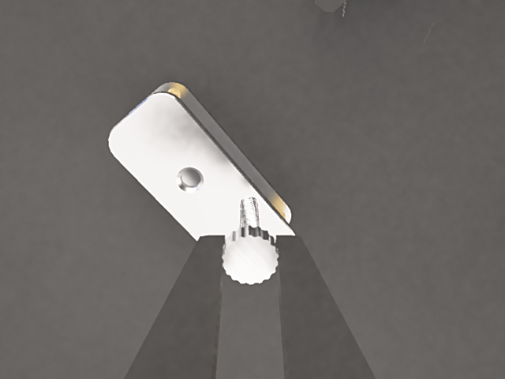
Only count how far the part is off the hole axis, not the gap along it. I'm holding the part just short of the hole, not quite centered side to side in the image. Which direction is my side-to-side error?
Rightward.
